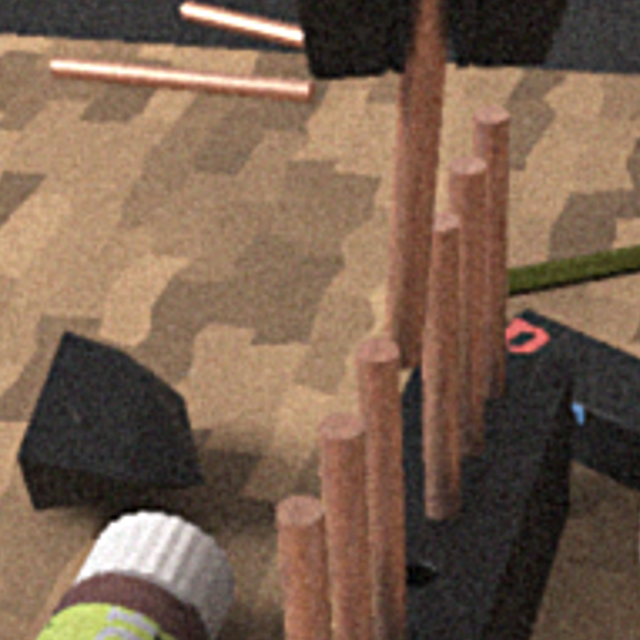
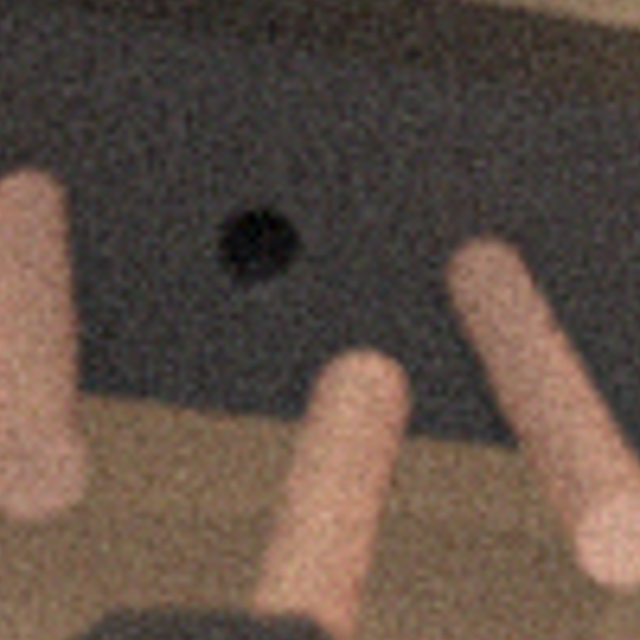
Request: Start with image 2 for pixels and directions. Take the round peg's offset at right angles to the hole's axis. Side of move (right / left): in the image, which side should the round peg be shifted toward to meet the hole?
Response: Left
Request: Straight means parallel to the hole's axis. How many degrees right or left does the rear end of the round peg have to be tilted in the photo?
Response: 15° right.
